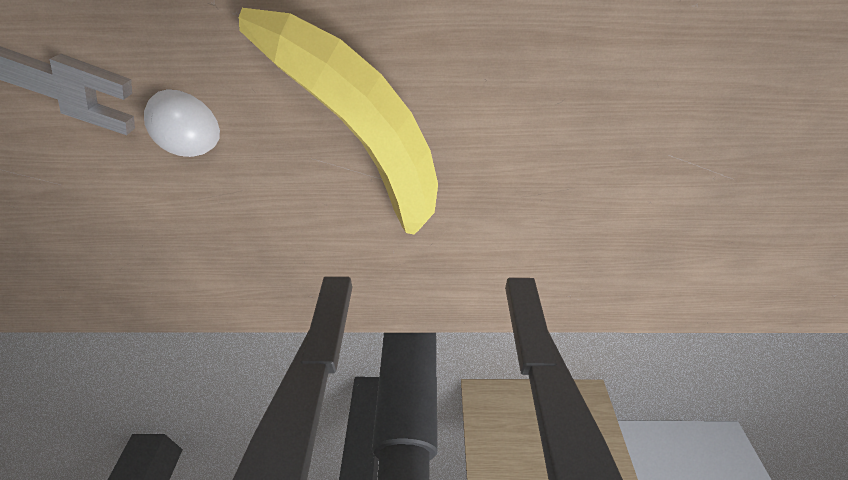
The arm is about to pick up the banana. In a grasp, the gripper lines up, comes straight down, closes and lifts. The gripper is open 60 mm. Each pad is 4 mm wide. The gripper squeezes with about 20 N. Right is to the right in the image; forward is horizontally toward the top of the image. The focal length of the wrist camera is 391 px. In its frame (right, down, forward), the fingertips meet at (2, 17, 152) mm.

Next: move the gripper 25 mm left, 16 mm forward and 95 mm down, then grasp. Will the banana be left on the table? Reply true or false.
true
